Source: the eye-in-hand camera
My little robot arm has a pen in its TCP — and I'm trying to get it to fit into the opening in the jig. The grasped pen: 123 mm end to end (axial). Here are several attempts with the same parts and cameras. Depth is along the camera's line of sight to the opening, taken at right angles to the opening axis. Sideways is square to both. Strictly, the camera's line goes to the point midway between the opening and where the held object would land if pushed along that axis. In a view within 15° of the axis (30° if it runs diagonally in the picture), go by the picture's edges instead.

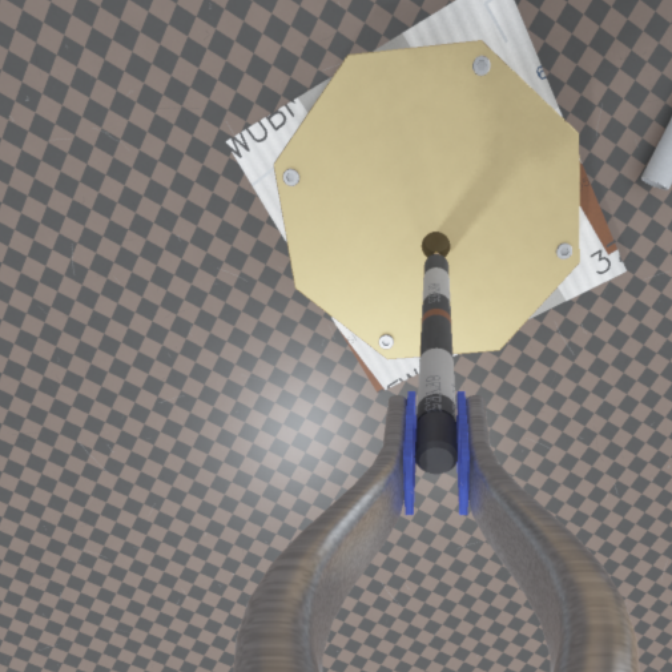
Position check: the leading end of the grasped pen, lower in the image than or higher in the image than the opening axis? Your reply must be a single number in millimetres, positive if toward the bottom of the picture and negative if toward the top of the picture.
2

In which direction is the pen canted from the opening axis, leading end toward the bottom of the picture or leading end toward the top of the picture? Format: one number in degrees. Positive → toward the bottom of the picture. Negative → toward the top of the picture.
-11.9

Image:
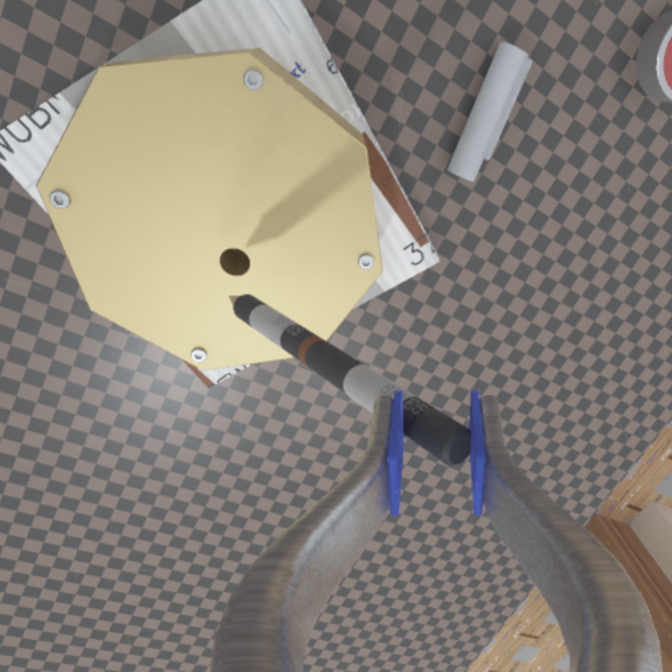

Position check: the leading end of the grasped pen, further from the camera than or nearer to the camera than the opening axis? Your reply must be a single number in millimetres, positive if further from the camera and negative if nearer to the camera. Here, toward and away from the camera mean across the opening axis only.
4

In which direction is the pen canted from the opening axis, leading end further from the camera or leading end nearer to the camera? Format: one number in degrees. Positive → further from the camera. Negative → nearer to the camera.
18.5

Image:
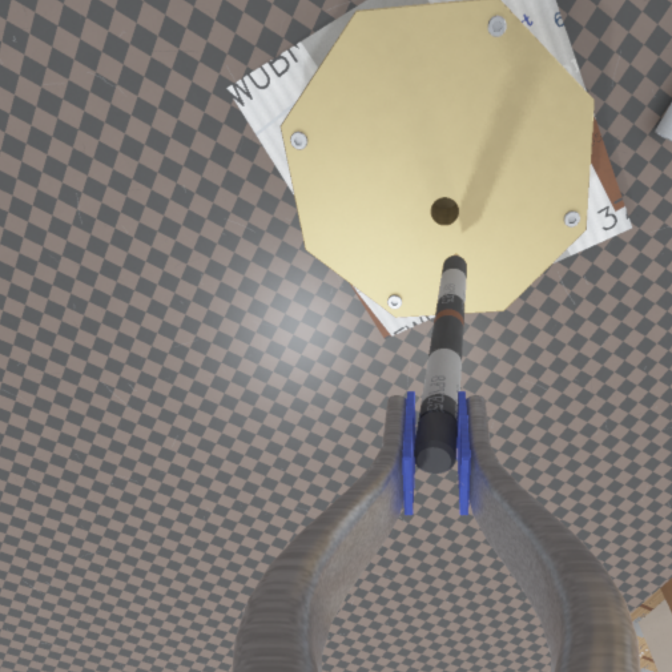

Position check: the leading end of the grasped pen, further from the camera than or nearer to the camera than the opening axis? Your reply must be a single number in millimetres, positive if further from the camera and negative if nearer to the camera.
13

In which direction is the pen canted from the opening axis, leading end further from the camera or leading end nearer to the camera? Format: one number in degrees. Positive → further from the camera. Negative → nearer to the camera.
0.2

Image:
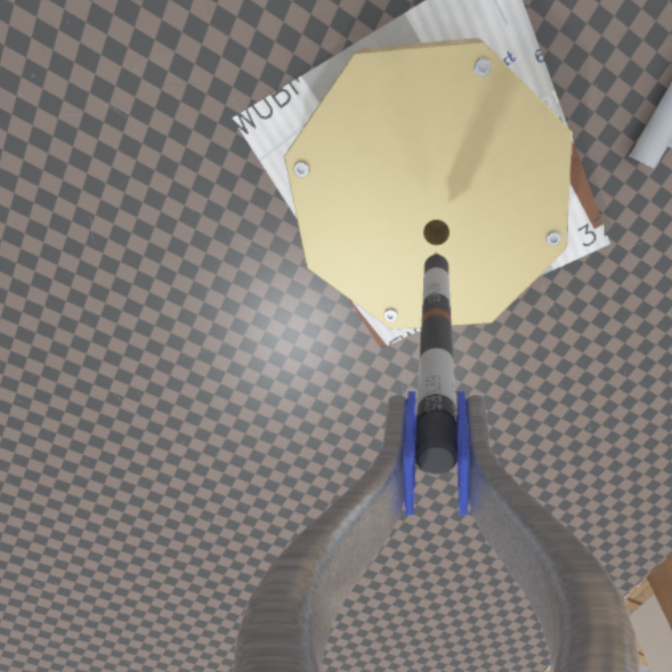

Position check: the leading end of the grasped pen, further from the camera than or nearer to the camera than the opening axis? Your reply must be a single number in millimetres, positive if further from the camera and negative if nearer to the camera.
0

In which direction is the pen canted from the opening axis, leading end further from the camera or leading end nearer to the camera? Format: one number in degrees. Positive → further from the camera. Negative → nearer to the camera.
0.0

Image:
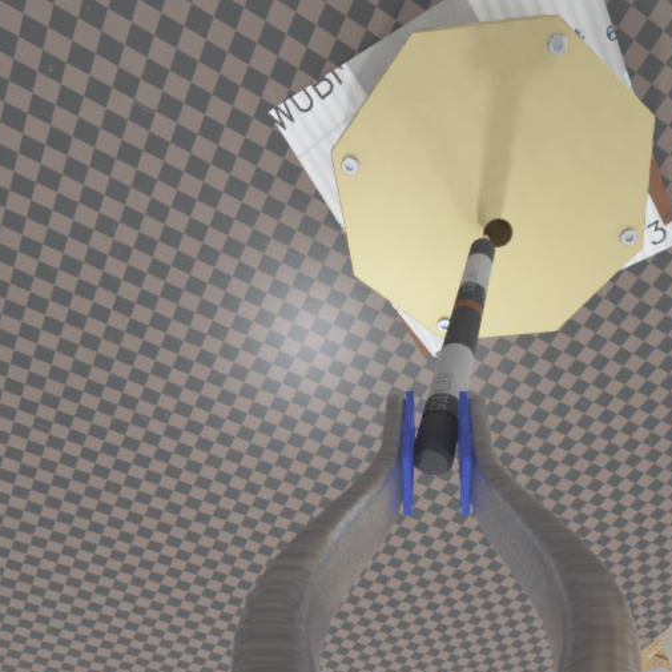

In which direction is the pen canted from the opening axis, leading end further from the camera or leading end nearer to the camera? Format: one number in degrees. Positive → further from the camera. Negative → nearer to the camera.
-1.2

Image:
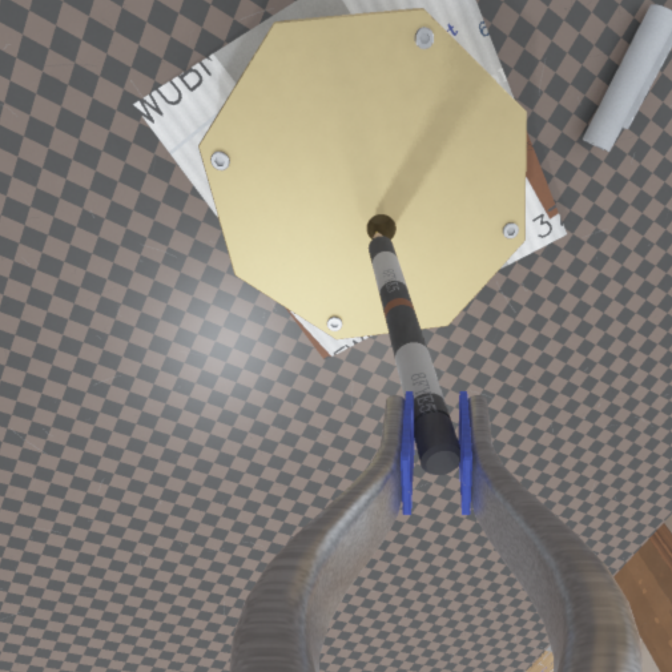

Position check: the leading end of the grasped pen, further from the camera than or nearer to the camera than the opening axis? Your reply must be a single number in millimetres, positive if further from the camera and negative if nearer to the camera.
1

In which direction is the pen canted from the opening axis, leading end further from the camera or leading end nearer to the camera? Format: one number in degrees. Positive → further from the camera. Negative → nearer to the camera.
-4.6

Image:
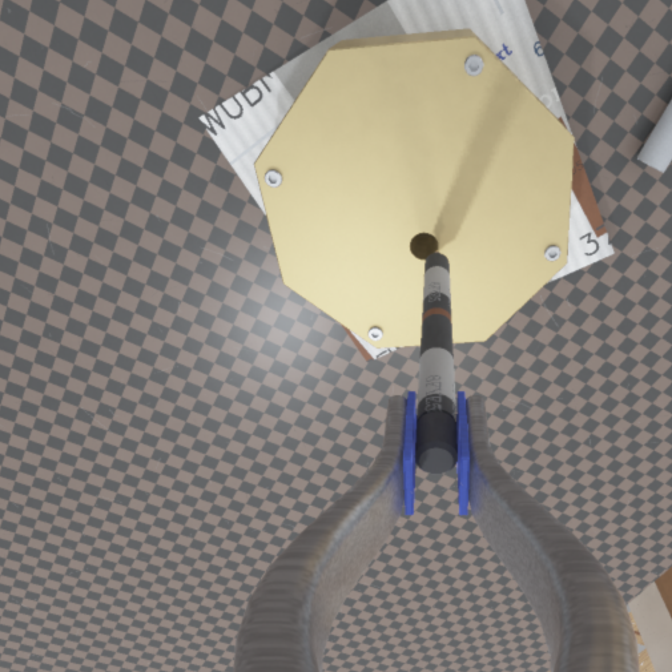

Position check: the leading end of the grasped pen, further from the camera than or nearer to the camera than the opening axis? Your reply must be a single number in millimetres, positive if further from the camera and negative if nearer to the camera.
2

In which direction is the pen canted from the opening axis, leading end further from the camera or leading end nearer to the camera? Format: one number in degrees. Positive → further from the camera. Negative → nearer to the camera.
2.0

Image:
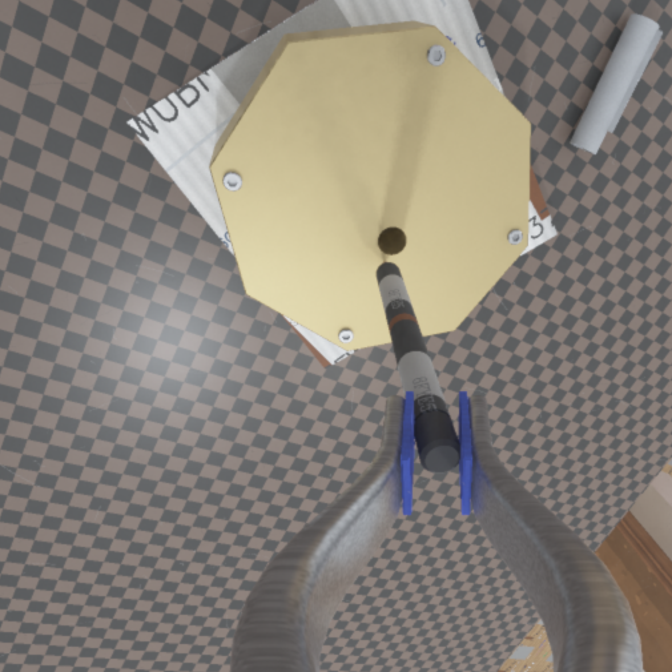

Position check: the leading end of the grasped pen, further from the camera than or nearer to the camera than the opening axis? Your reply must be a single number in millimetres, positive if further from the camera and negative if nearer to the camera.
6

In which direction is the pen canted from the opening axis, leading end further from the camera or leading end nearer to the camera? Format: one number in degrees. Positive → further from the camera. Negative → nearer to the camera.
4.7
